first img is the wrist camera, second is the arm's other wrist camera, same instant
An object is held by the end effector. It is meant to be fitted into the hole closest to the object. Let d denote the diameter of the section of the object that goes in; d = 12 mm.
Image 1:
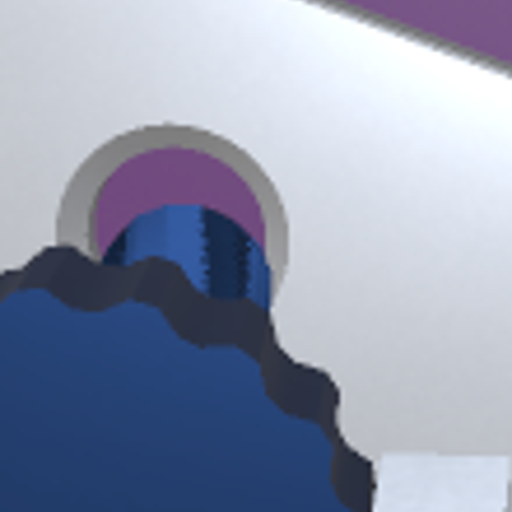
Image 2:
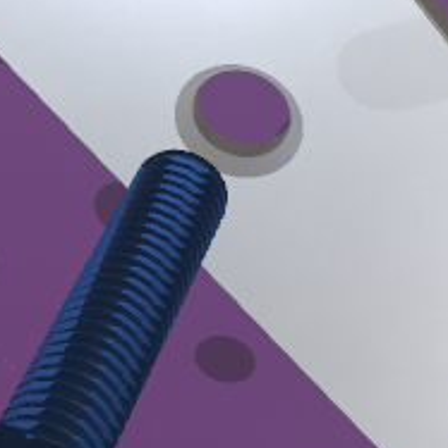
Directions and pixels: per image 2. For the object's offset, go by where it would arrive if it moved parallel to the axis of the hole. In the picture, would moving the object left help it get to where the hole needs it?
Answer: No

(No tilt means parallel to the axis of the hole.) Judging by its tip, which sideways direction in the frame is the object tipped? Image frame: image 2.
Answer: Right

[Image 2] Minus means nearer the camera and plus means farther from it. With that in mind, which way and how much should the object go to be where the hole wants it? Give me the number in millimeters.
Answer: +1 mm

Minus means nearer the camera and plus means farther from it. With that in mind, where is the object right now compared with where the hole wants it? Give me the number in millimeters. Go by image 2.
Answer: -1 mm

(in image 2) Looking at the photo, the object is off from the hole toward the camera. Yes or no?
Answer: Yes
